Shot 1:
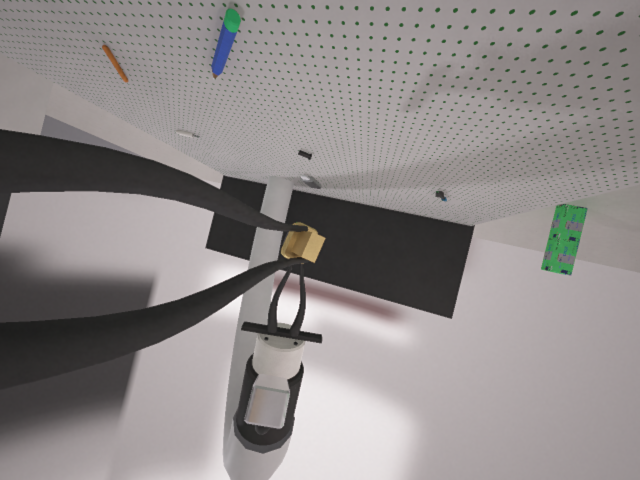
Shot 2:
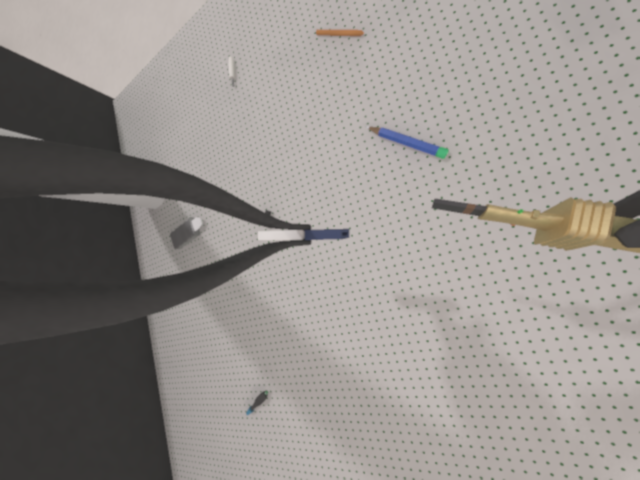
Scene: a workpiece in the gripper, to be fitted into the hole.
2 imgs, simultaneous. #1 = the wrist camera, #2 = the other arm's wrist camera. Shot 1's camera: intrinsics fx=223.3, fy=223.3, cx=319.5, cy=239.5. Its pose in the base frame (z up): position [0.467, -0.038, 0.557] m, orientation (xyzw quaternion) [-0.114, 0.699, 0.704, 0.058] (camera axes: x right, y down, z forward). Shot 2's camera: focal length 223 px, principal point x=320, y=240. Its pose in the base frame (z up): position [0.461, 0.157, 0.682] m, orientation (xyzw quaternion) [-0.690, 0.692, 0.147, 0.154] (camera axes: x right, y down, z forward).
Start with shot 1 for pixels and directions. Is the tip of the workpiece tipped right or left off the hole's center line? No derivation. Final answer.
Left

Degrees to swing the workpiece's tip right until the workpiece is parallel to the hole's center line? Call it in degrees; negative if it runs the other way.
14

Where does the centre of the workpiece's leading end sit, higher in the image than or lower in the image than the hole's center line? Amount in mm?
Higher, 0.9 mm

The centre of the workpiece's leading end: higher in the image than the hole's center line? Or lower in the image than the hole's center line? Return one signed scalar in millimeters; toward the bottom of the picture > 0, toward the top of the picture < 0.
-0.9

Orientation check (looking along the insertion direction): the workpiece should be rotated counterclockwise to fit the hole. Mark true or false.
True

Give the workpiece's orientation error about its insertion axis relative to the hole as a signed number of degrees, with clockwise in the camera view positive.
15°

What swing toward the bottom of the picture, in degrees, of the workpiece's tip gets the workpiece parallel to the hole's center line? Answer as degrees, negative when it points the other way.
4
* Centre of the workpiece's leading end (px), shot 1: x=285, y=238
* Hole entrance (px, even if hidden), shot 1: x=301, y=240
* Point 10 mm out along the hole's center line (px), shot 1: x=301, y=239
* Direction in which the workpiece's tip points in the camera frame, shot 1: [-0.32, -0.06, 0.95]
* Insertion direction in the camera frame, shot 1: [-0.08, 0.01, 1.00]
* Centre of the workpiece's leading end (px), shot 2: x=432, y=204
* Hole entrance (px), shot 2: x=345, y=233
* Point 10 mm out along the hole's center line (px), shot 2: x=362, y=233
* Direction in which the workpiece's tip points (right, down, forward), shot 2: [-0.89, -0.24, 0.39]
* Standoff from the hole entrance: 44.3 mm
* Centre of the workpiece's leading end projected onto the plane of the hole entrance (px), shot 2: x=343, y=209
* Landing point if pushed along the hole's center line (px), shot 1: x=288, y=239
